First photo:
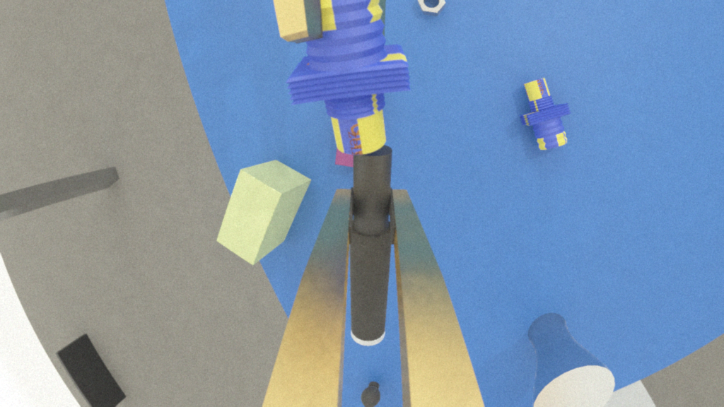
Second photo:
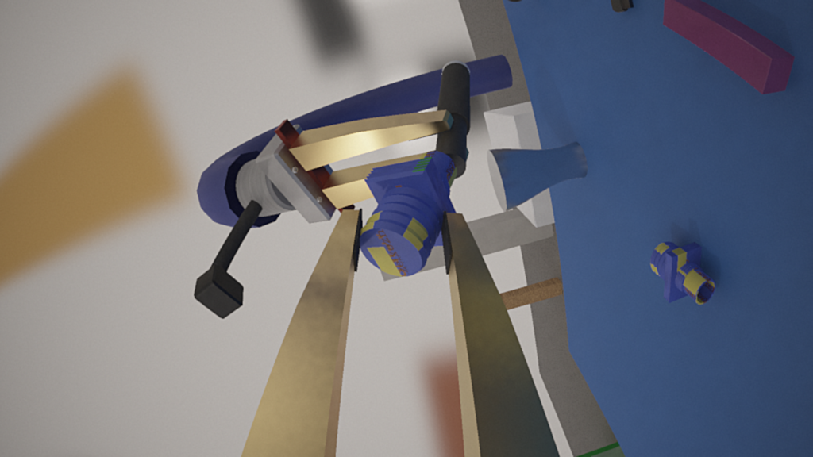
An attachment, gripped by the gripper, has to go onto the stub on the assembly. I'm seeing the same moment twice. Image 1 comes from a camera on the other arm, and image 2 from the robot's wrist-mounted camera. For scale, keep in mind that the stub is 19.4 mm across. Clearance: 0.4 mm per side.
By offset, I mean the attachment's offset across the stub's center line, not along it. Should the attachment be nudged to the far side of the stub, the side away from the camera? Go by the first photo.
Yes
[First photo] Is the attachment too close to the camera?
Yes.
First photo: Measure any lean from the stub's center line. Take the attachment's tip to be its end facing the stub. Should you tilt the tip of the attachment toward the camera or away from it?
toward
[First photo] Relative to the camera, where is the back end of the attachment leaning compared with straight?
Toward the camera
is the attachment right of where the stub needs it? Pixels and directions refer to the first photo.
no
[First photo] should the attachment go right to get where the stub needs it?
yes
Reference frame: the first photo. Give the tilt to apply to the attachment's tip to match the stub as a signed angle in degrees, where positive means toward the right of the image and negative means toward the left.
-8°
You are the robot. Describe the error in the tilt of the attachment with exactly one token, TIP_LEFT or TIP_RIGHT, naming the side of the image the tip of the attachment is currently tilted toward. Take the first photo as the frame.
TIP_RIGHT
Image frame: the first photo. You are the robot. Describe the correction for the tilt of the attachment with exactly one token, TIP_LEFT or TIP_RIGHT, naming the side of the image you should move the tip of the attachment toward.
TIP_LEFT
